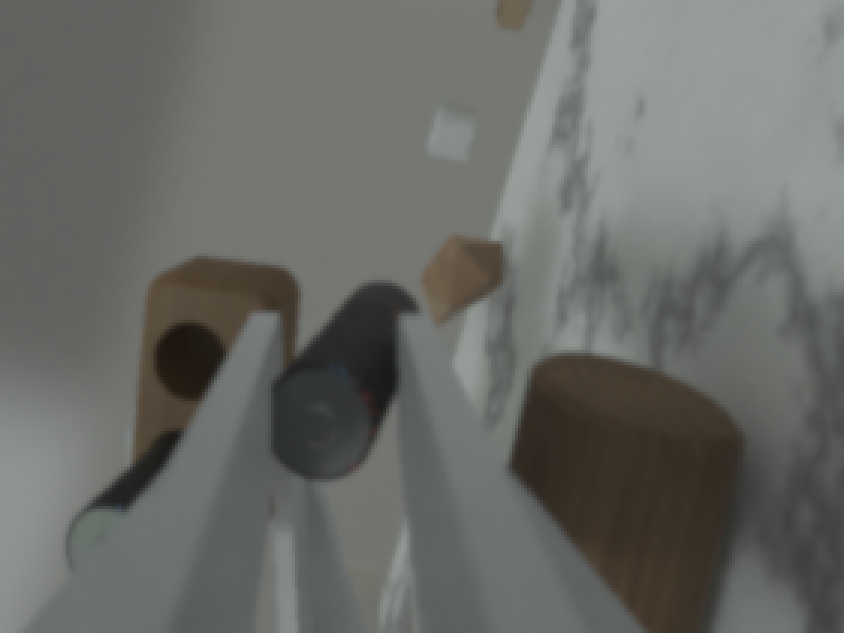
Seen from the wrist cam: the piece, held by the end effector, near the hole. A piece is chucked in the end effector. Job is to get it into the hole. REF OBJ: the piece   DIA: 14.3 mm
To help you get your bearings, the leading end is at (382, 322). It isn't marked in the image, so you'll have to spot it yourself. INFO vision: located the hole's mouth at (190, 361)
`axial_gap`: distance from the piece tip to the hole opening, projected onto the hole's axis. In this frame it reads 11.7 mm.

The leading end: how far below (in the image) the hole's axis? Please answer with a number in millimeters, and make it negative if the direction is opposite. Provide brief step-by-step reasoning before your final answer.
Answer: Leading end at (382, 322), hole at (190, 361)
Gap along the axis ≈ 11.7 mm
Pushed straight in, it lands at (391, 307)
Its miss has a component of 65.0 px up in the image
Scale that way ≈ 5.33 px/mm
Offset = 65.0 / 5.33 = 12.2 mm
Answer: -12.2

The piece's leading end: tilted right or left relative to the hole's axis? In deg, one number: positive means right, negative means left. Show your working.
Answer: Leading end at (382, 322)
50 mm back along its center line: (317, 422)
If it were straight, that would be at (317, 422)
The difference has a component of 0.0 px right
At about 8.06 px/mm, that's 0.0 / 8.06 = 0.0 mm
Its rear end leans asin(0.0 / 50) = 0° that way
Answer: 0

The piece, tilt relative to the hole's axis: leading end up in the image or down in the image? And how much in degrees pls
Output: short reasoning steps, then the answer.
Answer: Leading end at (382, 322)
50 mm back along its center line: (317, 422)
If it were straight, that would be at (317, 422)
The difference has a component of 0.0 px down in the image
At about 8.38 px/mm, that's 0.0 / 8.38 = 0.0 mm
Its rear end leans asin(0.0 / 50) = 0° that way
Answer: 0°

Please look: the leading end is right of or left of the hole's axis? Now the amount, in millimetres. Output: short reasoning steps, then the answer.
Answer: Leading end at (382, 322), hole at (190, 361)
Gap along the axis ≈ 11.7 mm
Pushed straight in, it lands at (391, 307)
Its miss has a component of 201.7 px right
Scale that way ≈ 5.11 px/mm
Offset = 201.7 / 5.11 = 39.5 mm
Answer: Right, 39.5 mm
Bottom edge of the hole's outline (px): (189, 401)
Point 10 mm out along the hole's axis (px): (170, 376)
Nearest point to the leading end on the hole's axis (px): (167, 379)
